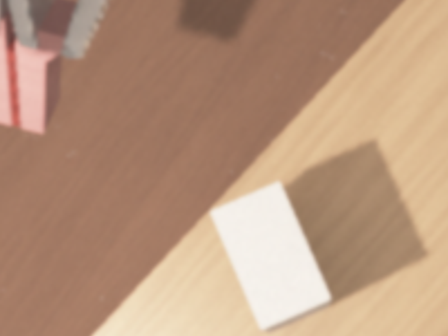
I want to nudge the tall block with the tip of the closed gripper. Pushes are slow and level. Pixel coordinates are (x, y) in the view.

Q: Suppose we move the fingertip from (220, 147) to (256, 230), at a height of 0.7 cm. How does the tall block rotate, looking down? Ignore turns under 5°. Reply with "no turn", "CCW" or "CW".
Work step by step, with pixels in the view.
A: In the view, it goes mostly down.
The center of mass is at (274, 263). Projected to the push's height, it's at (277, 269).
The push's line passes through the center of mass.
Pushing down, through the center of mass, slides it with almost no turn.
Answer: no turn
